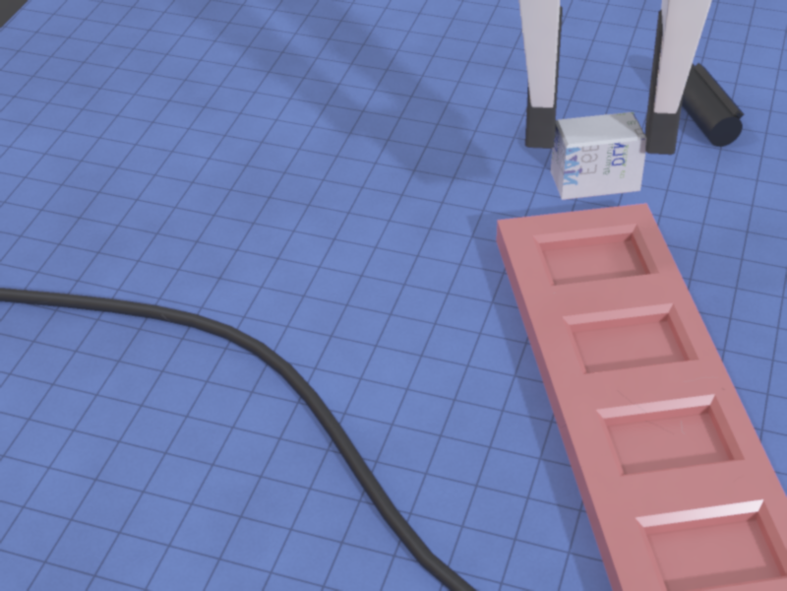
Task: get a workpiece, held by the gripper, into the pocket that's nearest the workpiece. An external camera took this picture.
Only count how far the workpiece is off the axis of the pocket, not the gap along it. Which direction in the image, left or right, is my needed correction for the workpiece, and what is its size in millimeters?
Right, 3 mm
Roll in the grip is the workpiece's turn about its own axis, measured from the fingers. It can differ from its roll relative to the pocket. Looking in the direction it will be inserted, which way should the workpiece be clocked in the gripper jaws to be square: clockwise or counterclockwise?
Clockwise
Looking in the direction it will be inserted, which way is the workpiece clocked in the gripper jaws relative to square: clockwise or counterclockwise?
Counterclockwise
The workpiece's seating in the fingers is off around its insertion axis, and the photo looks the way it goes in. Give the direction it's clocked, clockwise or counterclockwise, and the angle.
counterclockwise, 16°
